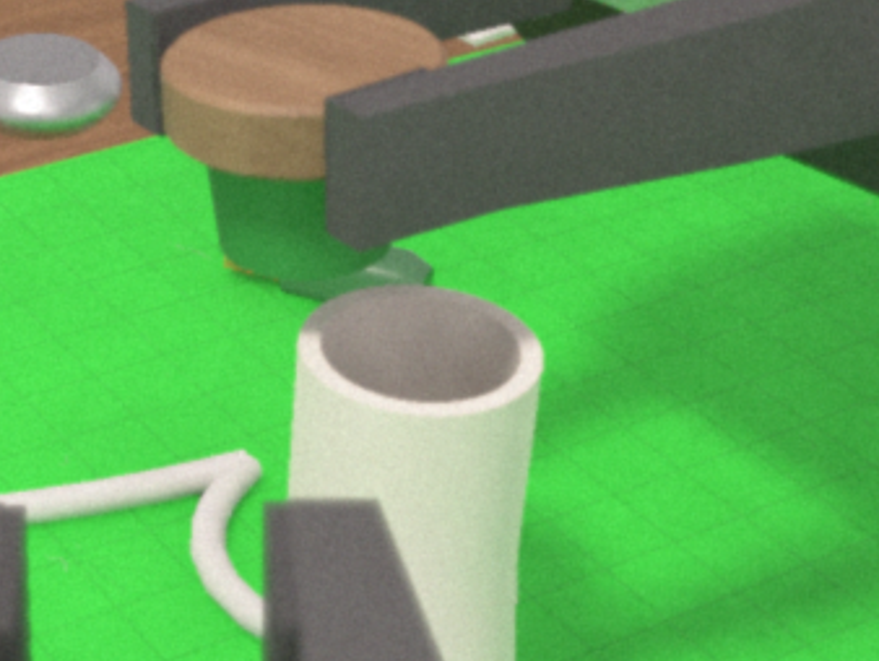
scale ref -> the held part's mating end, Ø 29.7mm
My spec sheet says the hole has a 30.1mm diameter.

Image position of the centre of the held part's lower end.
(305, 240)
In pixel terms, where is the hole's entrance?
(419, 347)
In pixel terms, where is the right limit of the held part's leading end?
(391, 242)
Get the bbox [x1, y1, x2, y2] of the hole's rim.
[319, 295, 521, 403]
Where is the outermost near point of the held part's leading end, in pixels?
(299, 280)
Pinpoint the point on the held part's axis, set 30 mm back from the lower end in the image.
(303, 56)
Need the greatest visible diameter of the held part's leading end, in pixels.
172 px
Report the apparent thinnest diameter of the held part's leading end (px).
76 px
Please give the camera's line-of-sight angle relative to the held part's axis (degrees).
63°
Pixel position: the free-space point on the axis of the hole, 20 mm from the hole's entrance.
(431, 231)
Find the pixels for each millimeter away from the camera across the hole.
3.6
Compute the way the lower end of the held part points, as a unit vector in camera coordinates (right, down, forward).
[0.06, 0.88, 0.47]
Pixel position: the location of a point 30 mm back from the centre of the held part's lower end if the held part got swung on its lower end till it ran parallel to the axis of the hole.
(317, 61)
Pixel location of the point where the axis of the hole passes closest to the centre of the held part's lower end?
(426, 278)
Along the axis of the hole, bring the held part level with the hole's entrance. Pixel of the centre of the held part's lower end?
(300, 308)
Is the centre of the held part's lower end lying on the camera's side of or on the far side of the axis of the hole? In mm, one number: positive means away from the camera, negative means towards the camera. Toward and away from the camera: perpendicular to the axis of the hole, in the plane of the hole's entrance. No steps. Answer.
8
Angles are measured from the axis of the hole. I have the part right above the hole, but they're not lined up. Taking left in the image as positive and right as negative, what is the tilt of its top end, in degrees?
4°
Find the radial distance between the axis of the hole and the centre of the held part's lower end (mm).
20 mm
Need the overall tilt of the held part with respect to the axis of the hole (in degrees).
5°
